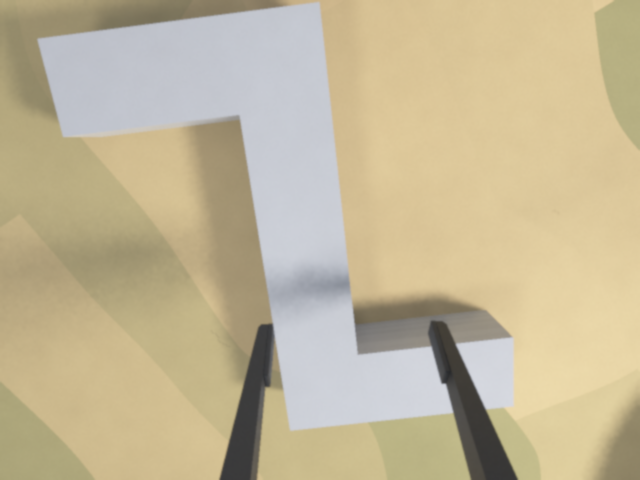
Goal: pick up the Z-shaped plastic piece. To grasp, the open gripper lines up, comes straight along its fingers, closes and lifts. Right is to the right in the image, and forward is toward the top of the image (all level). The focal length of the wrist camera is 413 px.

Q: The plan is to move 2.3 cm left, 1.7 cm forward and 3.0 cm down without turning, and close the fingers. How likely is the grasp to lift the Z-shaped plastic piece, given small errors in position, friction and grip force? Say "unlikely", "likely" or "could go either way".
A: could go either way
